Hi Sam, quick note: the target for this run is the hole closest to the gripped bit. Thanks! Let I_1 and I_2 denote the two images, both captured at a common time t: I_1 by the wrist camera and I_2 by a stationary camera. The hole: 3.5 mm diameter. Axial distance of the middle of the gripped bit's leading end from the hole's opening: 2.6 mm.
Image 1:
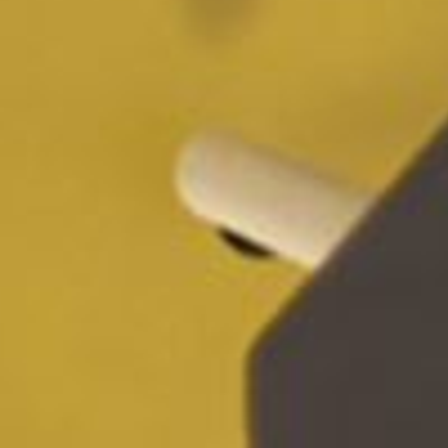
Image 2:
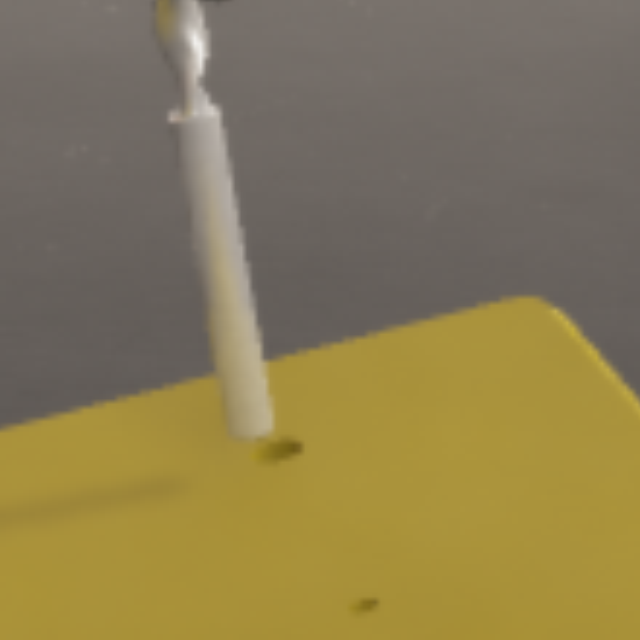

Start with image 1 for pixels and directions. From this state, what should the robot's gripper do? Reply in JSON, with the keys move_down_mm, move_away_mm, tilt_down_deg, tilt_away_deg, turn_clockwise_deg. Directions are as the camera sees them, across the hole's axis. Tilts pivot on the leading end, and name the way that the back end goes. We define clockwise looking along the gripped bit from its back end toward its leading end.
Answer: {"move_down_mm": 0.8, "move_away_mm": 2.9, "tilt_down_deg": -2, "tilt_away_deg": 1, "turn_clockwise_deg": 0}
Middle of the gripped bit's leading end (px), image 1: x=217, y=171
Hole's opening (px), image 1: x=262, y=208
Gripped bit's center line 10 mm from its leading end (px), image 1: x=305, y=210
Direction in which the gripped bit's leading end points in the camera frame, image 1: [-0.26, -0.01, 0.97]
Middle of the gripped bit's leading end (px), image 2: x=251, y=434
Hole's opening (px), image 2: x=276, y=451
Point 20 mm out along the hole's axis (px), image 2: x=216, y=167
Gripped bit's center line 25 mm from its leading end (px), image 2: x=186, y=67
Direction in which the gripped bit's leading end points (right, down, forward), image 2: [0.16, 0.87, 0.47]
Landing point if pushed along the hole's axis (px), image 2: x=259, y=470
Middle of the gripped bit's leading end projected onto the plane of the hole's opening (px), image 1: x=194, y=163
